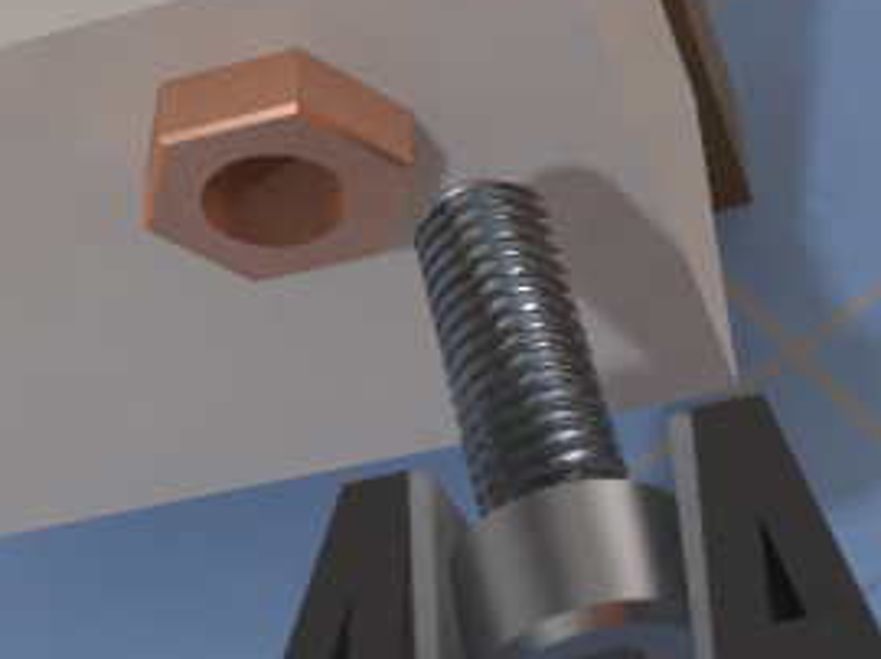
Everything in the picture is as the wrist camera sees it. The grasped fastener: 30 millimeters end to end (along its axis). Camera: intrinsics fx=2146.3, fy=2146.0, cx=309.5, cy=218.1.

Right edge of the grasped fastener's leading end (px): (545, 211)
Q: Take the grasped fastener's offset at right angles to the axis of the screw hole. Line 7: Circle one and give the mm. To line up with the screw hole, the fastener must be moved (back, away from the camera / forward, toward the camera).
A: Back, away from the camera, 4 mm
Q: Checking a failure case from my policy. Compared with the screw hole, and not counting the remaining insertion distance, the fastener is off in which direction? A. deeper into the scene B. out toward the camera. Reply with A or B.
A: B
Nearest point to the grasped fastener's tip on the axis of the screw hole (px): (273, 266)
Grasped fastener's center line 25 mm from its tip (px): (582, 600)
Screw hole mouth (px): (274, 202)
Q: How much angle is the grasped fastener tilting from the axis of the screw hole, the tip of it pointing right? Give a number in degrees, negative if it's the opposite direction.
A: -9
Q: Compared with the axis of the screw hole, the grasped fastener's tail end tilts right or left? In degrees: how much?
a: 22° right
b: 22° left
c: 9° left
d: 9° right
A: d
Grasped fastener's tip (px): (479, 220)
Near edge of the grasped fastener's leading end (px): (480, 175)
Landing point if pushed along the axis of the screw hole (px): (474, 155)
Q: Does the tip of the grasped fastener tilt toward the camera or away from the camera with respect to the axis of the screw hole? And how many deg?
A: Away, 3°
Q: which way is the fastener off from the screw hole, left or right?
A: right
